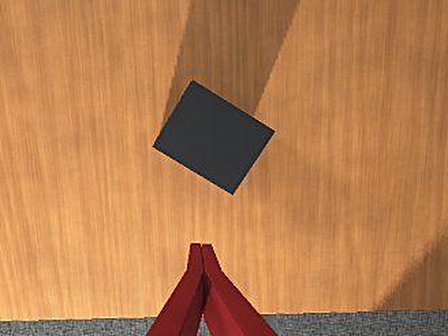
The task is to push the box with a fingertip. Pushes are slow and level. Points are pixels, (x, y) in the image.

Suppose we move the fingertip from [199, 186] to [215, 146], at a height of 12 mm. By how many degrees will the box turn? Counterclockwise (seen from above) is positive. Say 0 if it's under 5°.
31

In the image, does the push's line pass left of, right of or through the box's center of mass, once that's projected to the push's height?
Right of it

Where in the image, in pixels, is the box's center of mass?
[208, 132]
